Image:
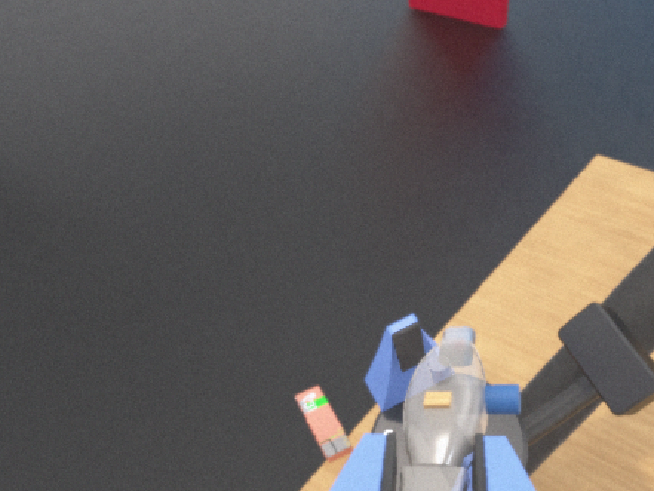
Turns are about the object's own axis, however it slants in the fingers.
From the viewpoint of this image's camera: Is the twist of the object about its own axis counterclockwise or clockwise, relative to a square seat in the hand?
Counterclockwise
